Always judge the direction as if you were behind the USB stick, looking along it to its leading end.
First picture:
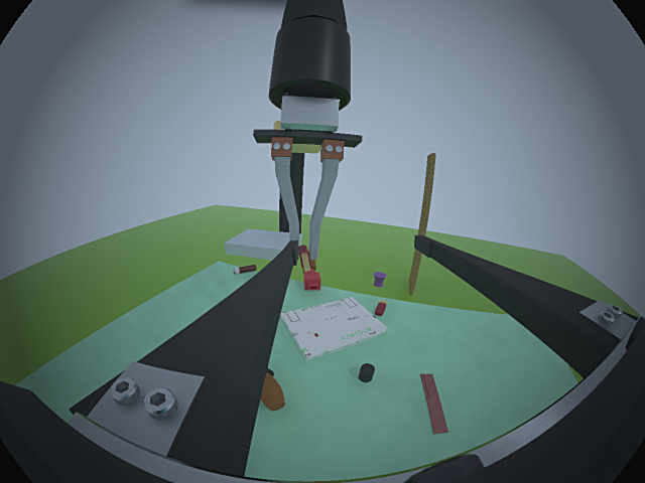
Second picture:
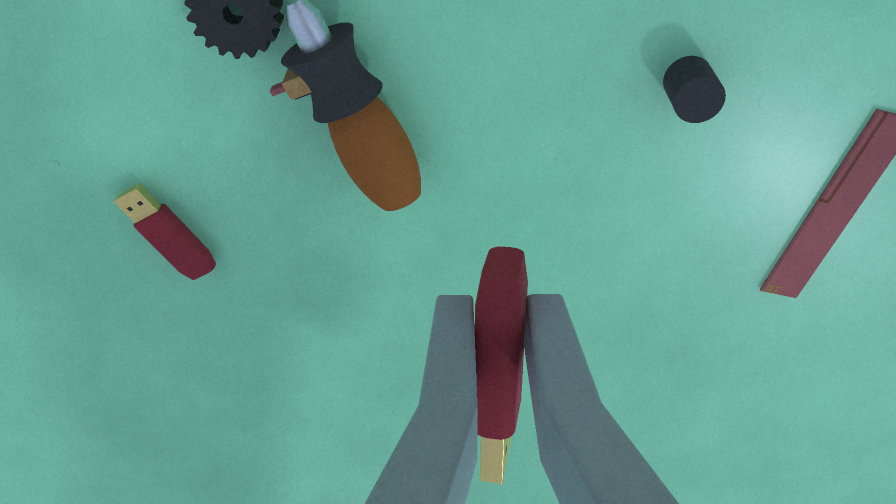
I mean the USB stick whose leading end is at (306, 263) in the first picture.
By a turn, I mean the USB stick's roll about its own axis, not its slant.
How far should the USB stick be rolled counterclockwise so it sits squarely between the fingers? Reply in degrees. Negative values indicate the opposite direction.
11
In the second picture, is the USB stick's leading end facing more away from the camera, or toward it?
away
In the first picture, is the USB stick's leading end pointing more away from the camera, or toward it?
toward
